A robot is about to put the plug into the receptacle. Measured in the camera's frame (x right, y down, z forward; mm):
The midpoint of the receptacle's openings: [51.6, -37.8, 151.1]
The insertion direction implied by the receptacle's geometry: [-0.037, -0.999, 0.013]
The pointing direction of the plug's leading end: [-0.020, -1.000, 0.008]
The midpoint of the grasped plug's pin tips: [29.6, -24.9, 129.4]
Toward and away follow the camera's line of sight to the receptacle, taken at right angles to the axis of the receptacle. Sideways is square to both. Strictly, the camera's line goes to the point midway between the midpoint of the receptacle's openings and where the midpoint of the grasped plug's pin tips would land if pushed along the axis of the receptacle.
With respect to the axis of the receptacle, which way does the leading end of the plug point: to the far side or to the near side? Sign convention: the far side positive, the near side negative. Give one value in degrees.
0
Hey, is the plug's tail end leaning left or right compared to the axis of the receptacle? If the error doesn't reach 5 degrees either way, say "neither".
neither
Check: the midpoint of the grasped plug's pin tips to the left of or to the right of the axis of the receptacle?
Left
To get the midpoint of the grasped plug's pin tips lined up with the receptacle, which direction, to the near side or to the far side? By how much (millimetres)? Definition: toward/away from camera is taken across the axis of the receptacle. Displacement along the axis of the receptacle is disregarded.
27.1 mm to the far side
